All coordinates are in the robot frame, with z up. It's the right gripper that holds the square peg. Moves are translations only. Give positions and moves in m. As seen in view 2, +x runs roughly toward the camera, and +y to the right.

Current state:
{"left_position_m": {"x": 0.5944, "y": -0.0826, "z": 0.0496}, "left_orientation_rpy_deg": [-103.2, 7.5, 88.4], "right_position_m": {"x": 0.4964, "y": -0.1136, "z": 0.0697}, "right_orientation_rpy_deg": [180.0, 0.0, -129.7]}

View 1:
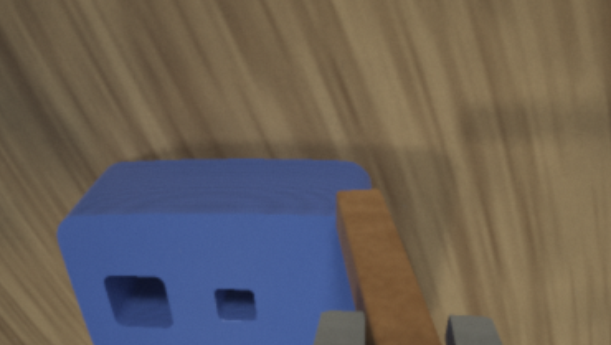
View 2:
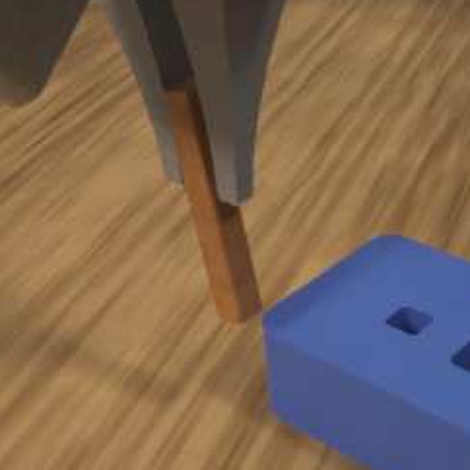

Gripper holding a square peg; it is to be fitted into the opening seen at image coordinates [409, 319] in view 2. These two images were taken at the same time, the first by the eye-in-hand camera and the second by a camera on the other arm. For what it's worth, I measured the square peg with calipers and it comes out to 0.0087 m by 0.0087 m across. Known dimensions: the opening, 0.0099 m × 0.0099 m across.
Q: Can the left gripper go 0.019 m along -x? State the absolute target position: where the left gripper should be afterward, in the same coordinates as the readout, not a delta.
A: {"x": 0.5754, "y": -0.0826, "z": 0.0496}
